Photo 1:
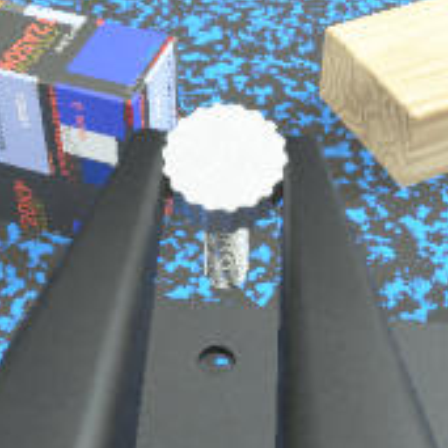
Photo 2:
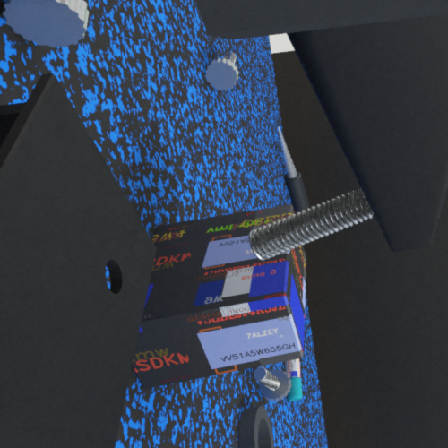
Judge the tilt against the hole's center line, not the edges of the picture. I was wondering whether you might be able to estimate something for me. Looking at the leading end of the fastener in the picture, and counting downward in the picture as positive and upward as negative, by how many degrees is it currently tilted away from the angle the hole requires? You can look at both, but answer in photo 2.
+11°
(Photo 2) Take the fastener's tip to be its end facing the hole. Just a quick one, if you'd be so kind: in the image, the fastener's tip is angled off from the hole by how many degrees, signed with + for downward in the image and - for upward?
+11°
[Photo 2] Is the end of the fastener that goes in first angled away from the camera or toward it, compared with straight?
away
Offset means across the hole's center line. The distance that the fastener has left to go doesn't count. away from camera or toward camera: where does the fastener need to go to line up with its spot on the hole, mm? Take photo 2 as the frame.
away from camera, 3.6 mm
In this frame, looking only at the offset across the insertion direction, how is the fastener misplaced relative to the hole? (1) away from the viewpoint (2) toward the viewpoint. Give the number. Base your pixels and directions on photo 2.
2
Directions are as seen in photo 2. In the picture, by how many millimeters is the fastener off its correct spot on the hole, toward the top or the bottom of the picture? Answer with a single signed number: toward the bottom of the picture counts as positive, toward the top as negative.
-1.2 mm
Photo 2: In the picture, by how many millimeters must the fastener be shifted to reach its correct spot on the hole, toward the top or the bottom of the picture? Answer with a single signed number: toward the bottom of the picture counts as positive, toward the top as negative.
+1.2 mm
